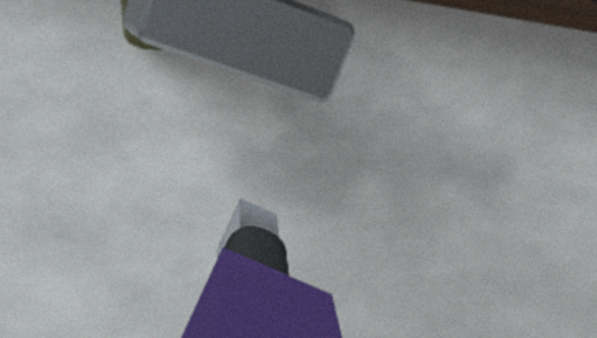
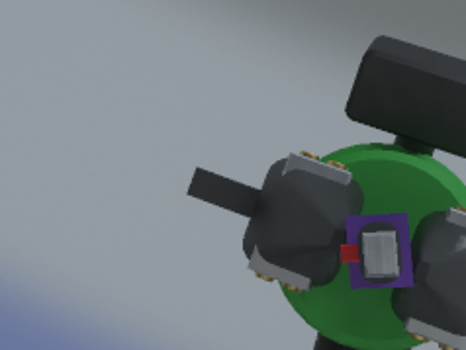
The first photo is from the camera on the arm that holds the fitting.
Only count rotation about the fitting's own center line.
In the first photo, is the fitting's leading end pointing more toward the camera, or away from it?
Away
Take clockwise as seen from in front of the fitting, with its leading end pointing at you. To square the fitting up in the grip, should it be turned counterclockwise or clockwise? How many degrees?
Clockwise, 24°
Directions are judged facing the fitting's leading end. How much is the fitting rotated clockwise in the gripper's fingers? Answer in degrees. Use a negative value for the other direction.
-24
